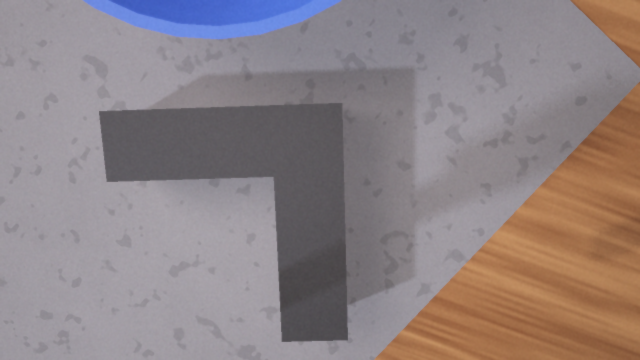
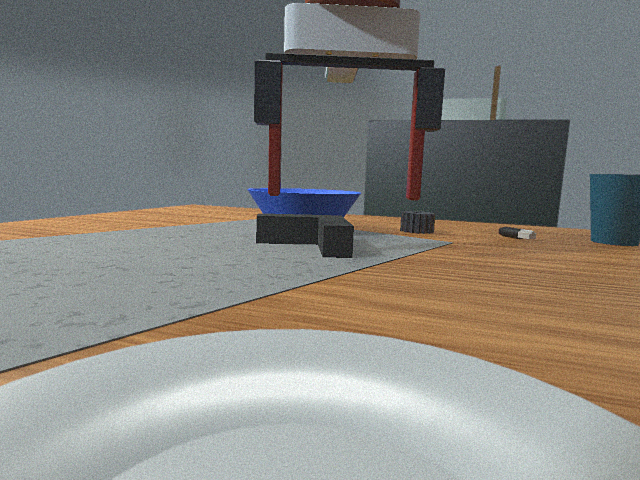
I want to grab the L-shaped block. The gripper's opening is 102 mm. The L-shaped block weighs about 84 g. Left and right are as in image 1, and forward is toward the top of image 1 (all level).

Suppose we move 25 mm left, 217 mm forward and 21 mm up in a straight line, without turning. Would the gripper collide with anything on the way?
No.
